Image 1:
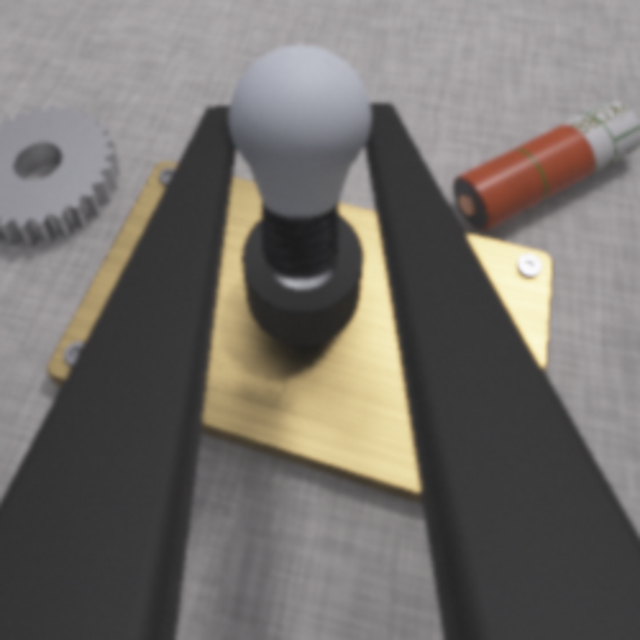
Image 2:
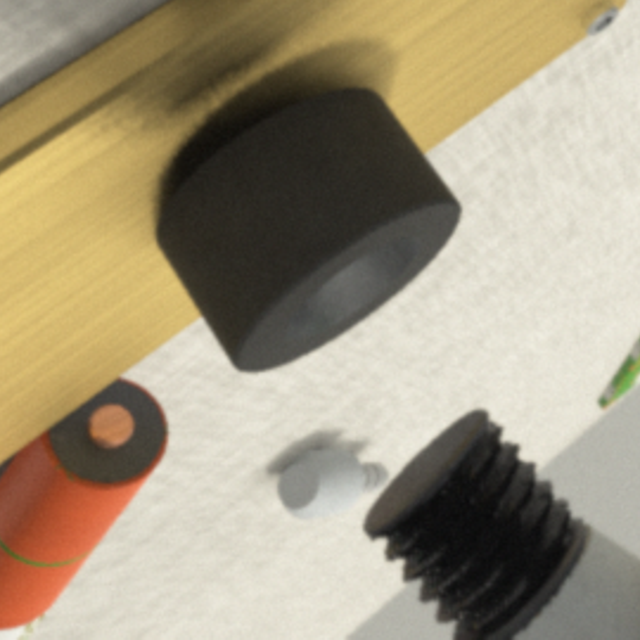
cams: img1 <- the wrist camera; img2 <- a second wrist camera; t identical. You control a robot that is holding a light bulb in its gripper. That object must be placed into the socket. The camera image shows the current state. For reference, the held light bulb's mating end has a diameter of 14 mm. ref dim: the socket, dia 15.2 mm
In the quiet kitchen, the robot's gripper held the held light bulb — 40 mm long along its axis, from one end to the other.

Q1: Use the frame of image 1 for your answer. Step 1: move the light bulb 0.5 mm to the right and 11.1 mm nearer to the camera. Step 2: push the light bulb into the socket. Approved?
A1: No. That move goes the wrong way. Swing the light bulb's rear end 19 degrees nearer to the camera, pivoting on its leading end. Move the light bulb 0.5 mm to the right and 11.1 mm further from the camera. Then guide it straight in.
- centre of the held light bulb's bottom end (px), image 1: (300, 255)
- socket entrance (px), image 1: (302, 254)
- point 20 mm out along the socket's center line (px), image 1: (301, 199)
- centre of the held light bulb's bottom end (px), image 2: (423, 465)
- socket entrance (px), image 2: (355, 287)
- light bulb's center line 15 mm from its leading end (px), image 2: (537, 598)
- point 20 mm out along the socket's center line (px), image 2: (471, 458)
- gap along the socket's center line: 19.1 mm
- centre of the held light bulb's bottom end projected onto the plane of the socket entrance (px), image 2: (304, 286)
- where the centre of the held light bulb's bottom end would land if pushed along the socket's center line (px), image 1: (301, 304)

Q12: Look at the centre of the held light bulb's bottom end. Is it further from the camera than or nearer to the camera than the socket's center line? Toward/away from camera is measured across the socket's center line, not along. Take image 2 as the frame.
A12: nearer

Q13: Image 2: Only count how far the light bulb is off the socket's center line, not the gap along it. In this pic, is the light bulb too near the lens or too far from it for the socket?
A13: Too near
